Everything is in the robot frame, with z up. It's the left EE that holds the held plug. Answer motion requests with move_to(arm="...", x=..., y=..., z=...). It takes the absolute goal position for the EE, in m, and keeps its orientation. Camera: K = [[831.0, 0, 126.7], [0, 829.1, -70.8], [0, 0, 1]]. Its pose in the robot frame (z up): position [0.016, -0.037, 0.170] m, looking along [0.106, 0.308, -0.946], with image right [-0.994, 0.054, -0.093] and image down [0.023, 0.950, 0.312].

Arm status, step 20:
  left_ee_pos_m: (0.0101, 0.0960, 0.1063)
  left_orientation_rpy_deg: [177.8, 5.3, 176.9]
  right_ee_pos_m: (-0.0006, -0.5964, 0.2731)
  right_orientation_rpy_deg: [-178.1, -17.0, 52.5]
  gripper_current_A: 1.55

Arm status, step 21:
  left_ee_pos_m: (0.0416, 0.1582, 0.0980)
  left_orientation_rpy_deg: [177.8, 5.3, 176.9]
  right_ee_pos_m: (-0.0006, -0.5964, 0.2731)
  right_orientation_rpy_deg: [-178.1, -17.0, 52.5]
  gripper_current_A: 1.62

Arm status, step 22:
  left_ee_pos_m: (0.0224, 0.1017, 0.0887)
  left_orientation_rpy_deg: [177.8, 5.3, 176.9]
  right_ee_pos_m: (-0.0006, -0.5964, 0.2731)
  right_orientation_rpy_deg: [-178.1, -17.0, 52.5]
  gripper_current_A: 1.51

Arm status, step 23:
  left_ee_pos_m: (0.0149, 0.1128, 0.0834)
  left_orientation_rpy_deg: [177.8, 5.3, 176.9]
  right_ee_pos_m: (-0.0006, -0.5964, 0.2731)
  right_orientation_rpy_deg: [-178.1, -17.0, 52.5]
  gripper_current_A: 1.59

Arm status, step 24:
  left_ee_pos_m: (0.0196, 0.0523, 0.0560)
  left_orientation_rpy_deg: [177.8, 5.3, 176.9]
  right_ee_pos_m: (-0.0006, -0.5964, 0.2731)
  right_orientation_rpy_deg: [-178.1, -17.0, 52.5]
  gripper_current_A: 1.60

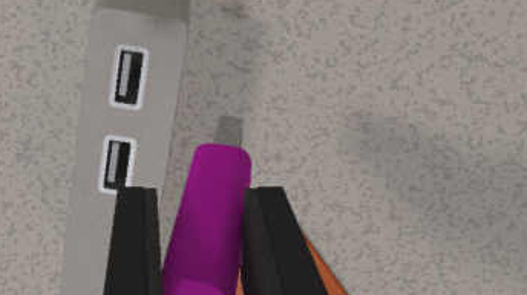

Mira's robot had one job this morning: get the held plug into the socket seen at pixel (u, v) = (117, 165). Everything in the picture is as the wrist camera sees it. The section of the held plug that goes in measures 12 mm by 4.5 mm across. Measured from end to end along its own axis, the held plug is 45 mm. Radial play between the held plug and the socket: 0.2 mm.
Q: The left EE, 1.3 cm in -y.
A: move_to(arm="left", x=0.0196, y=0.0393, z=0.0560)
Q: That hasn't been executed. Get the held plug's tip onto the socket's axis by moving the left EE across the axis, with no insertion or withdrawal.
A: move_to(arm="left", x=0.0437, y=0.0653, z=0.0560)
